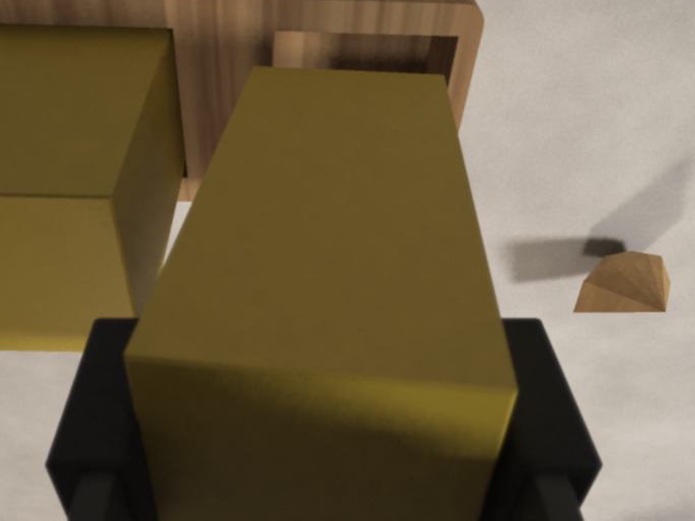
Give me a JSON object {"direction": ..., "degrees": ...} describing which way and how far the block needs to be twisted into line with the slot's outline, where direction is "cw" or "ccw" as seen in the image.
{"direction": "cw", "degrees": 2}
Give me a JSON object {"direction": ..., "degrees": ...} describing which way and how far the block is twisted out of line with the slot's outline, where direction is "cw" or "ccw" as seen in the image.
{"direction": "ccw", "degrees": 2}
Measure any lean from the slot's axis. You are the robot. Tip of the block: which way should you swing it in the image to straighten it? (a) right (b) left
b
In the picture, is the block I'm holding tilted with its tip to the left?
No
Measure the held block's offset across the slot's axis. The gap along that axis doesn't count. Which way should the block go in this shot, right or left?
It should go right.
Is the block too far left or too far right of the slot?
left
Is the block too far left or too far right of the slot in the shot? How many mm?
Left, 4 mm
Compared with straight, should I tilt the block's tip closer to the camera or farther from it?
Closer to the camera.
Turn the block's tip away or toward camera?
toward
